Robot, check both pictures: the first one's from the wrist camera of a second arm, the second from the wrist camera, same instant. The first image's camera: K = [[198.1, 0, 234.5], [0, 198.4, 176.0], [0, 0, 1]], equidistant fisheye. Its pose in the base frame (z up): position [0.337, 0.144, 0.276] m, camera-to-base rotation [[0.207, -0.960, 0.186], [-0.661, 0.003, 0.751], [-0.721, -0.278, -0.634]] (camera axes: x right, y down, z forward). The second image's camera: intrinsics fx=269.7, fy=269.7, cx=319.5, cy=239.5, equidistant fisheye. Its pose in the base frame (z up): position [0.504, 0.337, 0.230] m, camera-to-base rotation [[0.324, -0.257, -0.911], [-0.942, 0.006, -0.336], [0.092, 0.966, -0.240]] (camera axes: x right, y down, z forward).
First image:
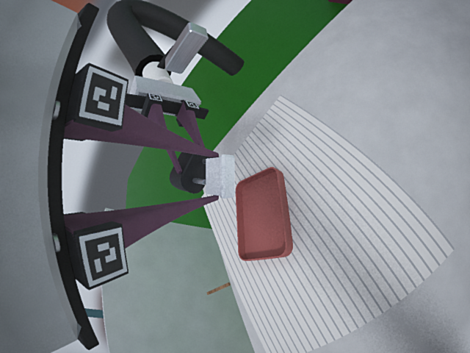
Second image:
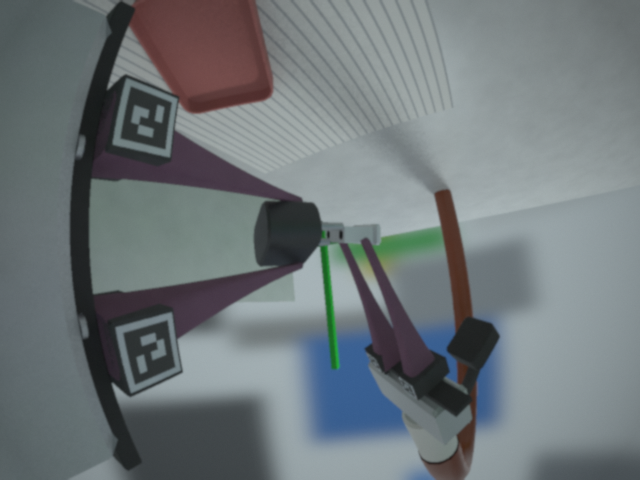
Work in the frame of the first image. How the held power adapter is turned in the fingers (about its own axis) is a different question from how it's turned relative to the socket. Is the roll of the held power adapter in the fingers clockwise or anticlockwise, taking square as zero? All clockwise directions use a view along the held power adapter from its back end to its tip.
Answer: anticlockwise
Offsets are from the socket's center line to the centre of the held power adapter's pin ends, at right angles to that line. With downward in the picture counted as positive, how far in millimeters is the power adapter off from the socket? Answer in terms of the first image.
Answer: -3.8 mm
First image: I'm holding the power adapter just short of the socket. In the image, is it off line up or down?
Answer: up
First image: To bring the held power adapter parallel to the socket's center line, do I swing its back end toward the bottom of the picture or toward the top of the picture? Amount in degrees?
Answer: 4 deg down
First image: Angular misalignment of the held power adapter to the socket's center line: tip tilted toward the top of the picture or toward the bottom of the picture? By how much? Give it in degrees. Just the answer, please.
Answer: 4 deg down
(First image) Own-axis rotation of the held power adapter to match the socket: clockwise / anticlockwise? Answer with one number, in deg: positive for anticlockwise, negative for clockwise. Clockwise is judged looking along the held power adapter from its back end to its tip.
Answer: -28
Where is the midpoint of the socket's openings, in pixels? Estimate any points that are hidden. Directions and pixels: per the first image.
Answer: [210, 176]
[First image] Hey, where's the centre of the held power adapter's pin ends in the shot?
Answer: [210, 171]
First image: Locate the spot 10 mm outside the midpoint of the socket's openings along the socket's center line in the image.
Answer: [203, 176]
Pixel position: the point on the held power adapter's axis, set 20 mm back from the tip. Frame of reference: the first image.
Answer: [197, 170]
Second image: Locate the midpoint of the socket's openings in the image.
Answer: [334, 234]
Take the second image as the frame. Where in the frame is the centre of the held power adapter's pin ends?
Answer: [335, 234]
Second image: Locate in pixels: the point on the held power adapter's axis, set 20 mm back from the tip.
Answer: [302, 234]
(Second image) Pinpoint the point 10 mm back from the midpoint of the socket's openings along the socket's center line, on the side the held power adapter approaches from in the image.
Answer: [318, 234]
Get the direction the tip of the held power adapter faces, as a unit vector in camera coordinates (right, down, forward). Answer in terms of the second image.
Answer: [0.91, -0.02, 0.40]
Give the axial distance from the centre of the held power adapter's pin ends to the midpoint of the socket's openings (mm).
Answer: 0.8
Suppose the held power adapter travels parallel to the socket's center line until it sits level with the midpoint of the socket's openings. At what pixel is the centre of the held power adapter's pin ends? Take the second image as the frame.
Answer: [336, 234]
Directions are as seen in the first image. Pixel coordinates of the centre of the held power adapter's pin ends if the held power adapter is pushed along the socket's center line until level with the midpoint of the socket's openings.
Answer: [210, 171]
